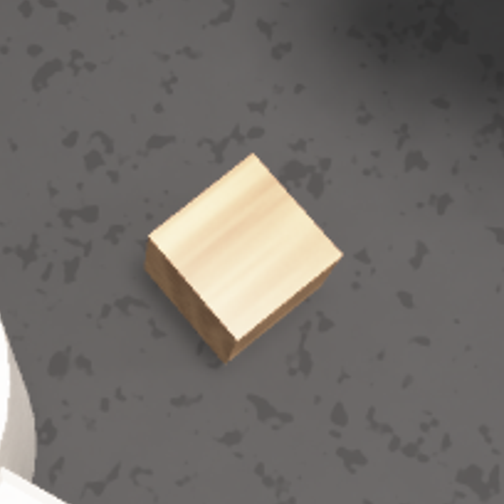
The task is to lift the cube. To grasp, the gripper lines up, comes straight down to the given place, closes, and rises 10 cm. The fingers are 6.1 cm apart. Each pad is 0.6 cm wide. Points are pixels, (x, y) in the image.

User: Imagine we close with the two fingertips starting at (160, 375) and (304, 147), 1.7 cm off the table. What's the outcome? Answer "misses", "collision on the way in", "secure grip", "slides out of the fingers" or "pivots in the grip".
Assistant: secure grip
